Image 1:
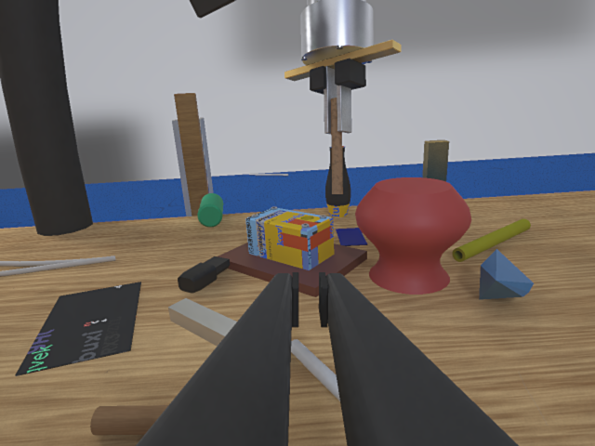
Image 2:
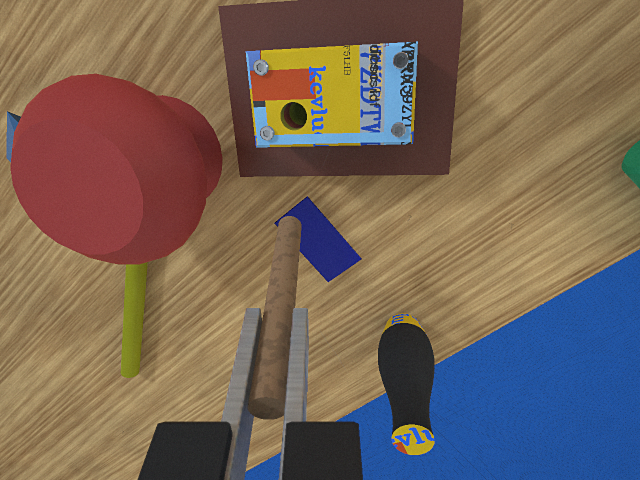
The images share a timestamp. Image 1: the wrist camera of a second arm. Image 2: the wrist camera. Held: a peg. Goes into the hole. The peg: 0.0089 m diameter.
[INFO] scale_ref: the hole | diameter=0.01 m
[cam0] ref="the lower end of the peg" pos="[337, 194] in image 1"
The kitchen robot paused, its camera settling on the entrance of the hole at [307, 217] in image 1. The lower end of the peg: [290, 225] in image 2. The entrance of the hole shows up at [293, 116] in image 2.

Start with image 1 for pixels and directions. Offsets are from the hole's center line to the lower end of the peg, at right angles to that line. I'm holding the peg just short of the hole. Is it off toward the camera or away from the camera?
It's off away from the camera.

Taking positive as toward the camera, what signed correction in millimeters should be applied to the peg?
+31.2 mm

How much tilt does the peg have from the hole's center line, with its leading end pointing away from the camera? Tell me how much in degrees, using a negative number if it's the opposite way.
-14

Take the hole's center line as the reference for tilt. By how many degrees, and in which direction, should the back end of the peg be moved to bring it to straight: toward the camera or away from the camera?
14°, toward the camera

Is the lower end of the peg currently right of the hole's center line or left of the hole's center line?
right

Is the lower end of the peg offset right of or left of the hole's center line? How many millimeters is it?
right, 24.1 mm
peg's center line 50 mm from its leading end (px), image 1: [336, 132]
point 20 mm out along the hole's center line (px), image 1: [306, 192]
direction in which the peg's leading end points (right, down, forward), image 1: [0.02, 1.00, 0.09]
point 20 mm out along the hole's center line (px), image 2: [281, 123]
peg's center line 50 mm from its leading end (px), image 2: [278, 322]
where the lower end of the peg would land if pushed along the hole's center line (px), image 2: [294, 217]
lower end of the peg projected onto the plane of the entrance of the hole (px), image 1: [337, 205]

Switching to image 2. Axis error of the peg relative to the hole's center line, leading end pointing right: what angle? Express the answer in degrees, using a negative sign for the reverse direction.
-7

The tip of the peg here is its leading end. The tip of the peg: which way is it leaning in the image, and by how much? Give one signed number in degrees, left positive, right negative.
7°
